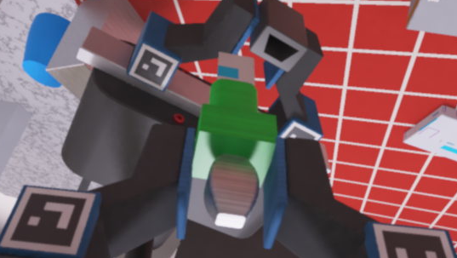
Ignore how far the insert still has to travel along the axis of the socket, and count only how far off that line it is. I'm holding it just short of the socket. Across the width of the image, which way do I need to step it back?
To the right.

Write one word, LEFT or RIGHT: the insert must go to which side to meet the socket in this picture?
RIGHT

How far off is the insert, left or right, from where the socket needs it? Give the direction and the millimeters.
15.6 mm left

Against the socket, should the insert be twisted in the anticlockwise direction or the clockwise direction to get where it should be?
clockwise
